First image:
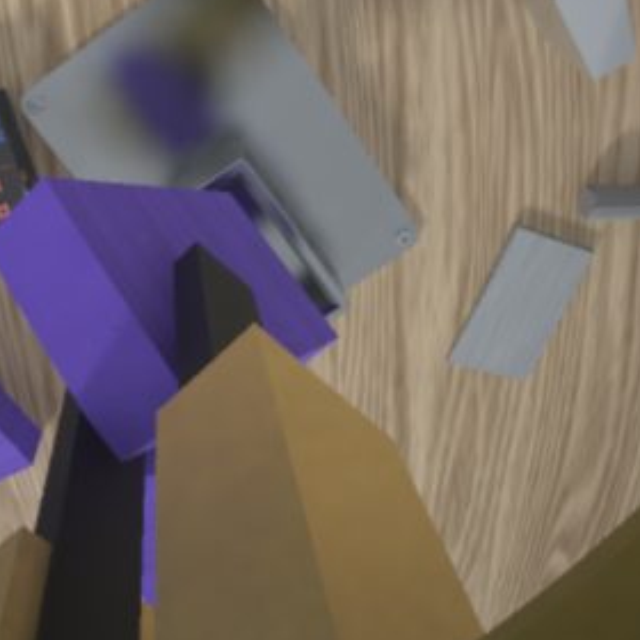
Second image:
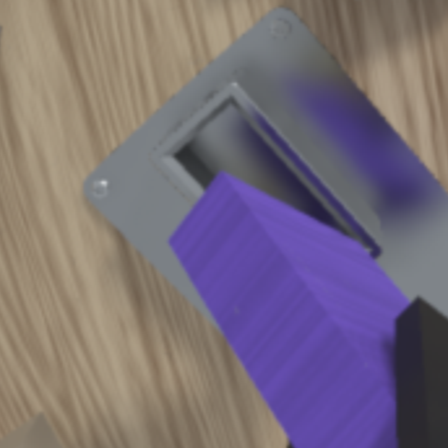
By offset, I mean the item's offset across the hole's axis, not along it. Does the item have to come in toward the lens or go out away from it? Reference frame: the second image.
in
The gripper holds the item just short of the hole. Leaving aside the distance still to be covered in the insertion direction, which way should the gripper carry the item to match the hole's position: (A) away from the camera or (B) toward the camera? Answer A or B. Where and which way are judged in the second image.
B
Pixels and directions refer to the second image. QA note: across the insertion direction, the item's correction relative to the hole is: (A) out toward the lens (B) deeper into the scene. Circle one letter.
A
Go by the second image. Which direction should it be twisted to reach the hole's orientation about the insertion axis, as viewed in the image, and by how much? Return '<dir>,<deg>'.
clockwise,9.0
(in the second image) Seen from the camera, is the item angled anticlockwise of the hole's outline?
Yes
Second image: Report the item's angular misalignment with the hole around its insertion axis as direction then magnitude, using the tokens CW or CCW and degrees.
CCW 9.0
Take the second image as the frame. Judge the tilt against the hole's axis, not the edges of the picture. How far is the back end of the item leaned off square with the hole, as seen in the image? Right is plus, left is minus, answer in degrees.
33.1°
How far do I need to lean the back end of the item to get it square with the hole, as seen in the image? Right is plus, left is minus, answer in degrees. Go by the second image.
-33.1°
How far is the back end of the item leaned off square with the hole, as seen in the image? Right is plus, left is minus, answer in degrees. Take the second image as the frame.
33.1°
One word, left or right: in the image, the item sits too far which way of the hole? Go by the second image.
right
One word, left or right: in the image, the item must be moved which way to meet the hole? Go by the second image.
left
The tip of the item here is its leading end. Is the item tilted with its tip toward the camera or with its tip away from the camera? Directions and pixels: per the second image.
It's tilted 11.6° with its tip toward the camera.
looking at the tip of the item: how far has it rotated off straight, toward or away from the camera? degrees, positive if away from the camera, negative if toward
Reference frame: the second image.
-11.6°
